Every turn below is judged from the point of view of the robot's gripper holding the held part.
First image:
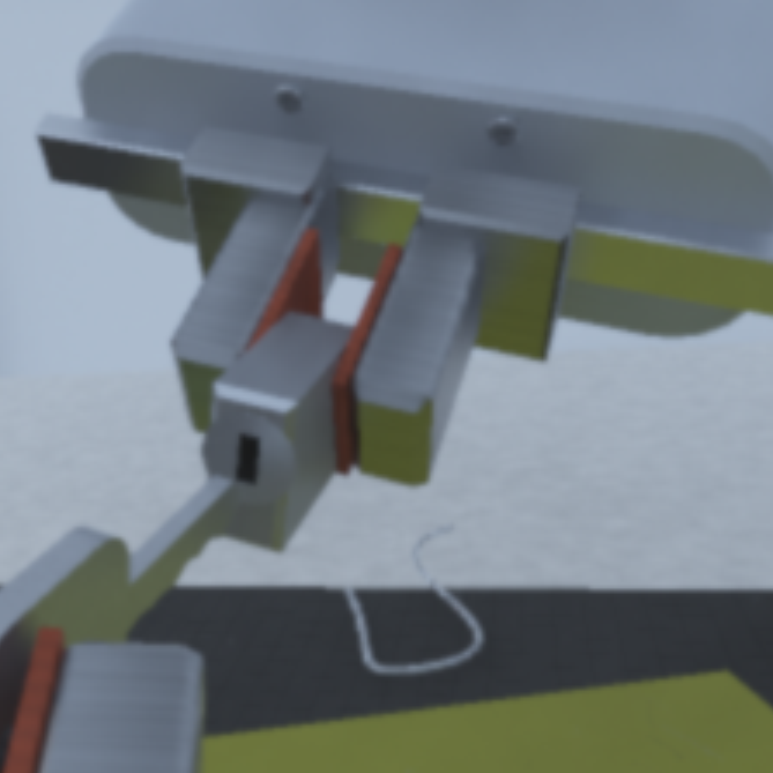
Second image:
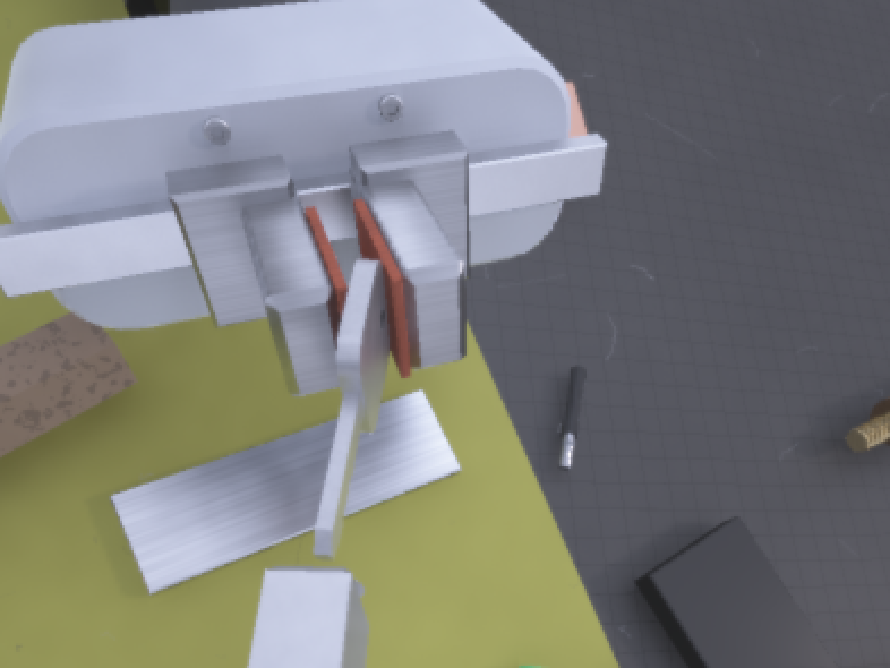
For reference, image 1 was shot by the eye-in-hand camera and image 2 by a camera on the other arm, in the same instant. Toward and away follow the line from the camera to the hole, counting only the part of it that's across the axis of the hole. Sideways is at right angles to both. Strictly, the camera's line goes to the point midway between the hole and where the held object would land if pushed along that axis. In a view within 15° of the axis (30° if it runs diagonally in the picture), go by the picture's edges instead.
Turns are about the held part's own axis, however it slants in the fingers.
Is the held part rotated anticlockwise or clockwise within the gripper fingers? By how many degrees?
clockwise, 2°

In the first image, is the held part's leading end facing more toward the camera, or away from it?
away
